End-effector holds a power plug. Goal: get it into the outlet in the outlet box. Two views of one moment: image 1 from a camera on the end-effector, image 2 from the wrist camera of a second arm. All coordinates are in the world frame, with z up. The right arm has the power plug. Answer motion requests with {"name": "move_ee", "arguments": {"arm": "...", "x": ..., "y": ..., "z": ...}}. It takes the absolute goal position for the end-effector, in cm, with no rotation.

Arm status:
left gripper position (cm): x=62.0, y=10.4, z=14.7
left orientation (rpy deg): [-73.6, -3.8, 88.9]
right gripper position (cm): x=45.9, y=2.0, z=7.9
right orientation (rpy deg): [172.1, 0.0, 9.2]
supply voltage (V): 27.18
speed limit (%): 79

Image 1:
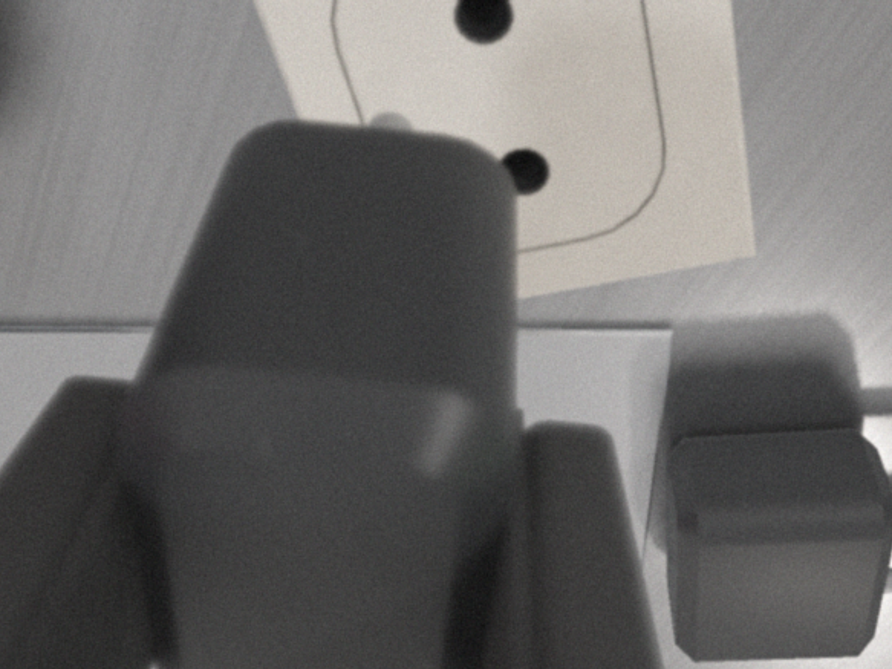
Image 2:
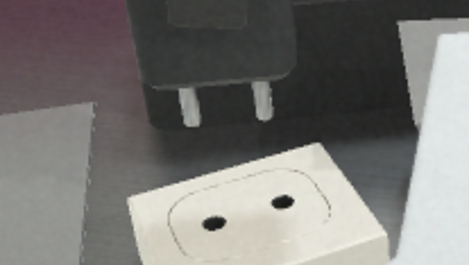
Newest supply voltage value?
27.18 V
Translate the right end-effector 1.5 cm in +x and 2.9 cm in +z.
{"name": "move_ee", "arguments": {"arm": "right", "x": 47.4, "y": 2.0, "z": 10.8}}
